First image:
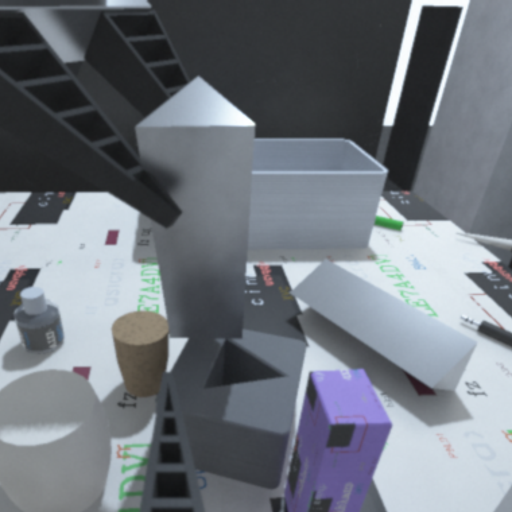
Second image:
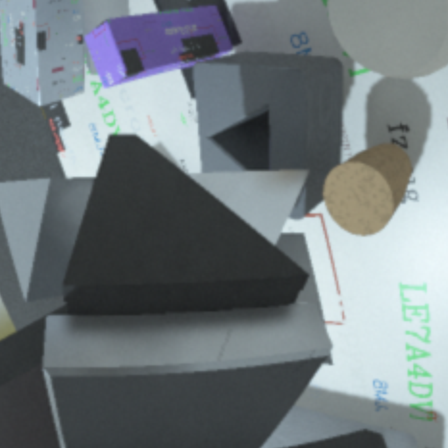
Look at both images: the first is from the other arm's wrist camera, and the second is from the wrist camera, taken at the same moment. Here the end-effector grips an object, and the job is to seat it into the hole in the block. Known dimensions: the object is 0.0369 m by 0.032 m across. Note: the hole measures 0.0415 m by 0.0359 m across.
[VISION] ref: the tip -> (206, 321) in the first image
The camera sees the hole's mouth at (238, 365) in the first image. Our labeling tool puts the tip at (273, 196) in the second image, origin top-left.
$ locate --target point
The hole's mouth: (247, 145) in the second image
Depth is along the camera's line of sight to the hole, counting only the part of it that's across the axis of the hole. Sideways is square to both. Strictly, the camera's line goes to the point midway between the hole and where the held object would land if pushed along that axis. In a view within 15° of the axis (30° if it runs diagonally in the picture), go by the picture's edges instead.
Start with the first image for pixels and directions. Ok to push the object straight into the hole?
Not yet. Tilt the object's rear end 18° to the far side, pivoting on its tip. Twist it 15° counterclockwise, as seen from its rear end. Shift the object 17.3 mm right and 20.4 mm to the near side. Then guide it straight in.
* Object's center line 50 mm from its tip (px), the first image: (203, 253)
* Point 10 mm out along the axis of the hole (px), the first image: (239, 349)
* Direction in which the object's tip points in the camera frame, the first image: [0.04, 0.60, 0.80]
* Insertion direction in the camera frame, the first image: [-0.02, 0.81, 0.58]
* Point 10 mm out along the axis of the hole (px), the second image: (234, 151)
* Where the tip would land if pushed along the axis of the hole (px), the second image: (286, 187)
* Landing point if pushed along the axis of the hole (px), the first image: (206, 338)
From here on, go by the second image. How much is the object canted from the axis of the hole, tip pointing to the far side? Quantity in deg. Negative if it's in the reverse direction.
+9
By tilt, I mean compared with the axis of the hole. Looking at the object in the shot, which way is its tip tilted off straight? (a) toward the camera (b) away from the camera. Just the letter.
b
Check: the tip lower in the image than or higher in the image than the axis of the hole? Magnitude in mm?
Lower, 25.6 mm
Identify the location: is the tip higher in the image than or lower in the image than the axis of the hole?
Lower
